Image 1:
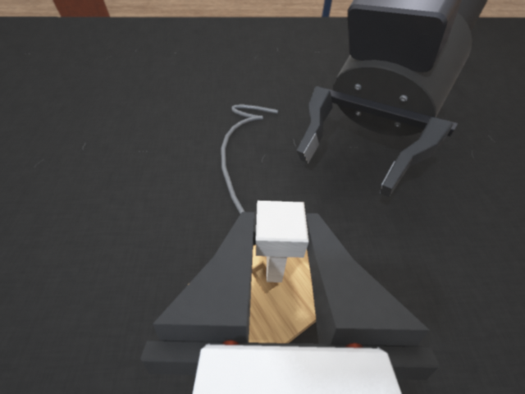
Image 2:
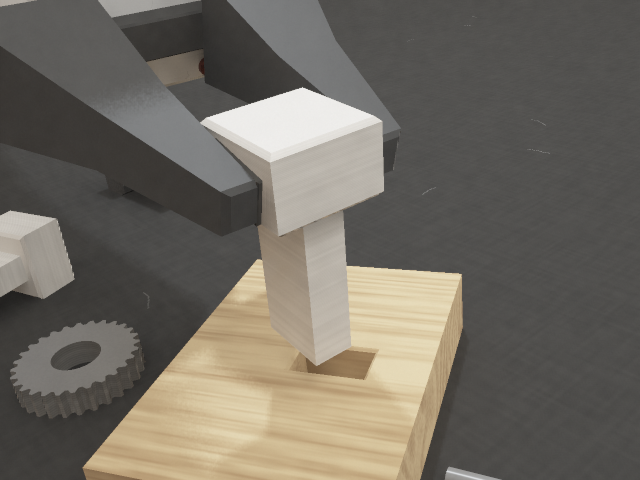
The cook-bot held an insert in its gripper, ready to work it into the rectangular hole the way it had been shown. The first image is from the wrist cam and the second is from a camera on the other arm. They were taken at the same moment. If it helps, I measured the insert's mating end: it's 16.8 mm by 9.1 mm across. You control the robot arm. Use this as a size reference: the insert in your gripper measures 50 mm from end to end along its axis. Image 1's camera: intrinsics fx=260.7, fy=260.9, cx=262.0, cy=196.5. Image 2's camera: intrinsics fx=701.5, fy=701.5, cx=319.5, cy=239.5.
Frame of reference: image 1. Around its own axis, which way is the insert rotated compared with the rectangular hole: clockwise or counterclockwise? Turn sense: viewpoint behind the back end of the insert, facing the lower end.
clockwise
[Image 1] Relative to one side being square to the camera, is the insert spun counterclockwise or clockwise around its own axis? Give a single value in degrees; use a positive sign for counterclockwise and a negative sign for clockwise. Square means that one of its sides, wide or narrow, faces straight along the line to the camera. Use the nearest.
9
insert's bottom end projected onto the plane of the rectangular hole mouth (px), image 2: (315, 373)
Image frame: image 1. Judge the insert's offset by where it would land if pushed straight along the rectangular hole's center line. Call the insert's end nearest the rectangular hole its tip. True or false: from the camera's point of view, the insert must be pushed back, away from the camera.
False
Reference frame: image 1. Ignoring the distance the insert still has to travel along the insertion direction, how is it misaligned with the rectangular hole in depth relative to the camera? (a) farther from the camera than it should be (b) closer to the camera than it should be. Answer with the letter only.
a
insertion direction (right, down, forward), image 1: [-0.02, 0.61, 0.79]
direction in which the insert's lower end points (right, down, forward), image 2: [0.07, 0.85, 0.52]
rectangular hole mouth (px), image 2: (332, 359)
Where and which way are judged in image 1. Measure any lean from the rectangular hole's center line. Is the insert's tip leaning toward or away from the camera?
It's leaning toward the camera.
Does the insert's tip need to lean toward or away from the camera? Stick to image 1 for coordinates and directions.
It needs to lean away from the camera.
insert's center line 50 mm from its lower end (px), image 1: (281, 219)
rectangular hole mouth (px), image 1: (264, 277)
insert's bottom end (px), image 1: (274, 269)
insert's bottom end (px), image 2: (310, 336)
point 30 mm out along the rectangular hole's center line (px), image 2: (317, 241)
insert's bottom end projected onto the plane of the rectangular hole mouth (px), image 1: (273, 274)
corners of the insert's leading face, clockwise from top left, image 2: (271, 327), (304, 310), (351, 346), (316, 366)
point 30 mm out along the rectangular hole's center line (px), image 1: (265, 257)
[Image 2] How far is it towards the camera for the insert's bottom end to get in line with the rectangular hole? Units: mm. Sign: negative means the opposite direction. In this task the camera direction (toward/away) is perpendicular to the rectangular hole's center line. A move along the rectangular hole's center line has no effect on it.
-4
